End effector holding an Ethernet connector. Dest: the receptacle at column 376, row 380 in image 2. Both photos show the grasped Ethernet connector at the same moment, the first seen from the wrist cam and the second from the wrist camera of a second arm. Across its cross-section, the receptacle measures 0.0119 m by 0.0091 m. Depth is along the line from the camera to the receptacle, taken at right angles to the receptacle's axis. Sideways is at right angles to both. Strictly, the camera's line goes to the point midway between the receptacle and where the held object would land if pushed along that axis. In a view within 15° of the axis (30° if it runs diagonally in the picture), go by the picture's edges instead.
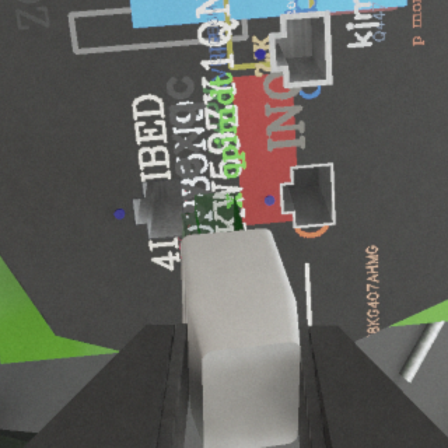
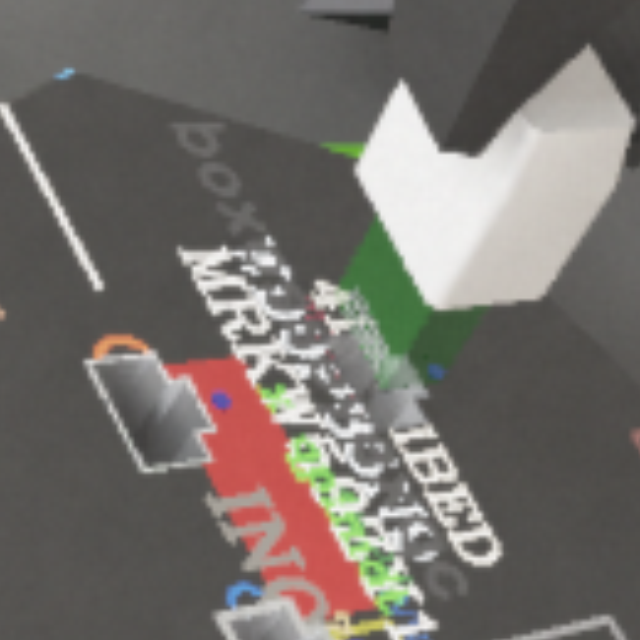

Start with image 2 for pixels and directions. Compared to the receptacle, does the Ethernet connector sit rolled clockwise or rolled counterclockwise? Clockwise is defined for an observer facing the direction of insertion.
Clockwise
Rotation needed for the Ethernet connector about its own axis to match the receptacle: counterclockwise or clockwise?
Counterclockwise
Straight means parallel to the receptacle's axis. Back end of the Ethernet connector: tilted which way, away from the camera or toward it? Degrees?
Toward the camera, 4°
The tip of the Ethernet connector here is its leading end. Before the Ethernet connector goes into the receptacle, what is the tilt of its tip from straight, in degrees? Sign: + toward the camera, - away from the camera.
-4°
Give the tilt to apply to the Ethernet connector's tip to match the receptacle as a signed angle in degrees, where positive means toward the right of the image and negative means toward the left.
-4°
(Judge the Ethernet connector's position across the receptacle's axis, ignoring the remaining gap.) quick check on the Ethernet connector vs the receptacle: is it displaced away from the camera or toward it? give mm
toward the camera, 10.7 mm
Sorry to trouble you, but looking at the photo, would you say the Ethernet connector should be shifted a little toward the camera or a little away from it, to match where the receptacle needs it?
away
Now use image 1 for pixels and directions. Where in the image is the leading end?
(214, 222)
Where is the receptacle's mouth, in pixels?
(163, 209)
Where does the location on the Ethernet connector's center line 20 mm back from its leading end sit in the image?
(231, 304)
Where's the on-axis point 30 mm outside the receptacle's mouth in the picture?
(151, 318)
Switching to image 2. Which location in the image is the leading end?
(385, 341)
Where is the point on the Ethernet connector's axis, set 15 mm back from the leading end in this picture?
(447, 234)
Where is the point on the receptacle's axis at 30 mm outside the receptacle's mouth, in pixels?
(524, 183)
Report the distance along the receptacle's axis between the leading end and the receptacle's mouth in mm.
13.6 mm
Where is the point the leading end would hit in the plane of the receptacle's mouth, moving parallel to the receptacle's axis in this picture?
(323, 425)
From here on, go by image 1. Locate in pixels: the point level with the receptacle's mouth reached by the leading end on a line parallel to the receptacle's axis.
(213, 183)
